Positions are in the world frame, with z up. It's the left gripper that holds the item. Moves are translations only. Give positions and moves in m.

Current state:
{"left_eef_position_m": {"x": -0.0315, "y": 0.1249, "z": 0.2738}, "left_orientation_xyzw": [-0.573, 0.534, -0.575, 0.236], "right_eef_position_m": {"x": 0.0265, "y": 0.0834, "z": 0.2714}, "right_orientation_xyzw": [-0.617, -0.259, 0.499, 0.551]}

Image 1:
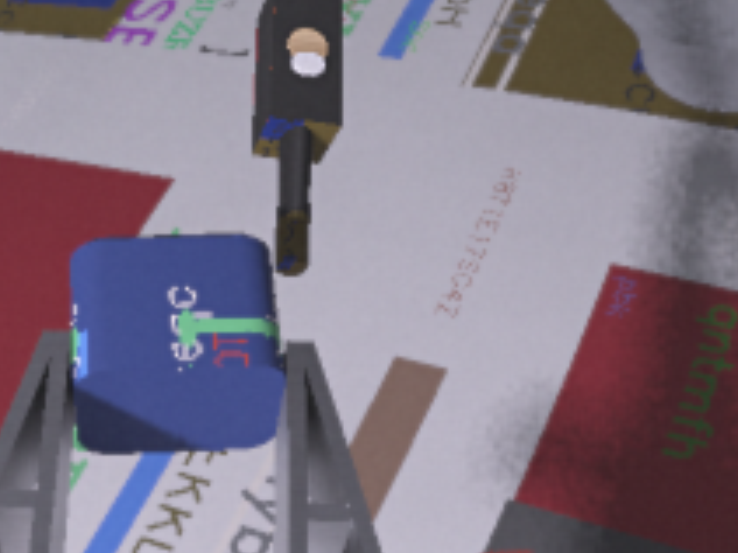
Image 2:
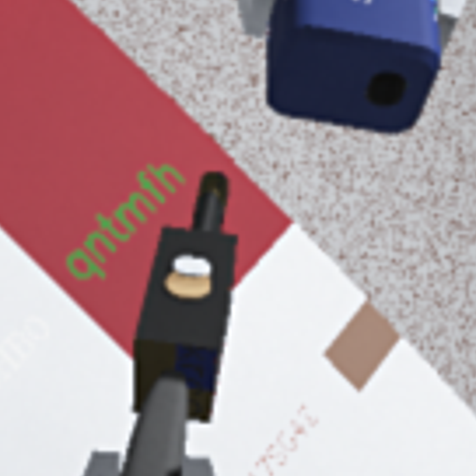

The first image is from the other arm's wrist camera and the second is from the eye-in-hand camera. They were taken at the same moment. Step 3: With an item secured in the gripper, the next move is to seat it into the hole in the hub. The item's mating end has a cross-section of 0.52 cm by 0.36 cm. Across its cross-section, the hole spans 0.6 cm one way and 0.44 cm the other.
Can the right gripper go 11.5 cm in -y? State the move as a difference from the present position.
{"x": 0.0000, "y": -0.1150, "z": 0.0000}
